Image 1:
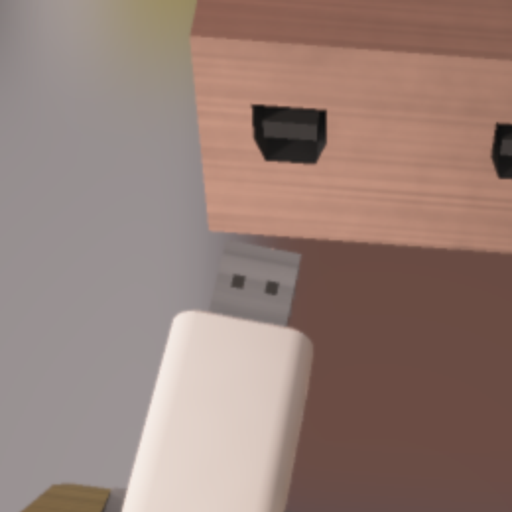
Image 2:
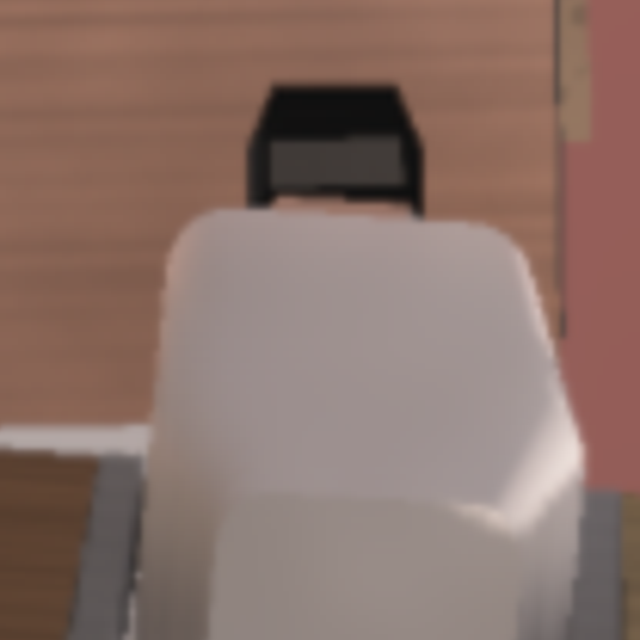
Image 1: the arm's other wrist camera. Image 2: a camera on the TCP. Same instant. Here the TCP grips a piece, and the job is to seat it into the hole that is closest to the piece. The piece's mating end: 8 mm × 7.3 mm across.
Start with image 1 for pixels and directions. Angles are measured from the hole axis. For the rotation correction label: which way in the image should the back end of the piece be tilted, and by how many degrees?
Right, 3°
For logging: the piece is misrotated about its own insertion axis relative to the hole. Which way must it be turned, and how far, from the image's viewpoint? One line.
counterclockwise 6 degrees
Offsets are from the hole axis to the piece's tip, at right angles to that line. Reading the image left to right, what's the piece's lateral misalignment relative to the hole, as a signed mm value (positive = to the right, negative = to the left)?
-1 mm
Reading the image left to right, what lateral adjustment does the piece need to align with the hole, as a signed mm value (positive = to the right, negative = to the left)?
+1 mm
